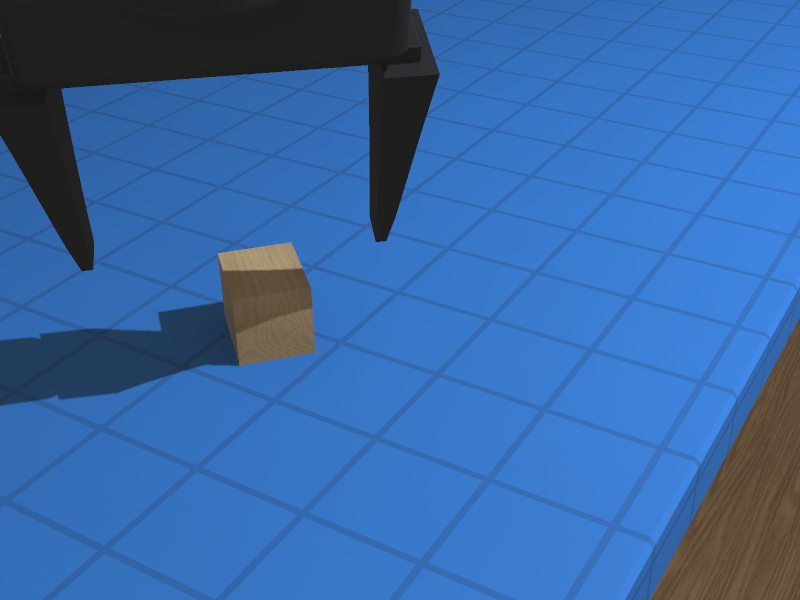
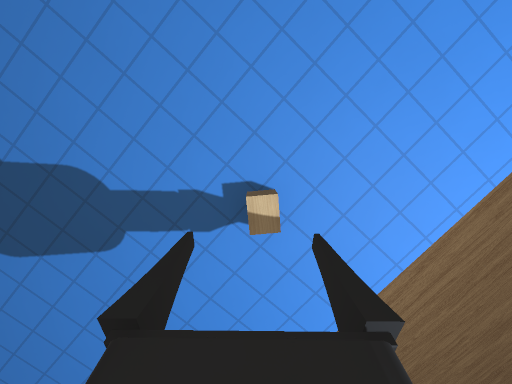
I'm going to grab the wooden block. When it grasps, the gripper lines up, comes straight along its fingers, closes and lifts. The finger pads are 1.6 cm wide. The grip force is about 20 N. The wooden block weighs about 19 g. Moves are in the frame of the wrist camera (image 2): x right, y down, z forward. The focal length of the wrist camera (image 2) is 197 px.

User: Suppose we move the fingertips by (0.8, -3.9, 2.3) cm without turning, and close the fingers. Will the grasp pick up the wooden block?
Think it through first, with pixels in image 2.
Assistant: Open fingertips: (209, 192) and (314, 194)
Their height above the table: 2.1 cm
Way in: clear.
The fingers overlap it by 1.0 cm from their tips.
Width at the pads: 3.0 cm
Once gripped, the pads press on it head-on.
Weight: about 19 g
Center of mass: (263, 210)
The pads can hold that.
Answer: Yes

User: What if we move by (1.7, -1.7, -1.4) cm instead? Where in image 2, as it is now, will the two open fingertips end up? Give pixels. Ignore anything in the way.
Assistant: (209, 220) and (339, 222)

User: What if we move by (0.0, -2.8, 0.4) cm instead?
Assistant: (195, 205) and (311, 207)

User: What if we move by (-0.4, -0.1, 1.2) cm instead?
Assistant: (193, 234) and (304, 235)

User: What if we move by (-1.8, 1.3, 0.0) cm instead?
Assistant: (172, 254) and (291, 255)

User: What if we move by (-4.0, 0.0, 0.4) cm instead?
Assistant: (149, 237) and (265, 239)

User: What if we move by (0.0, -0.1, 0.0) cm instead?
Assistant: (193, 237) and (312, 239)

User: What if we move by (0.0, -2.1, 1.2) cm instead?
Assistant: (197, 211) and (308, 213)
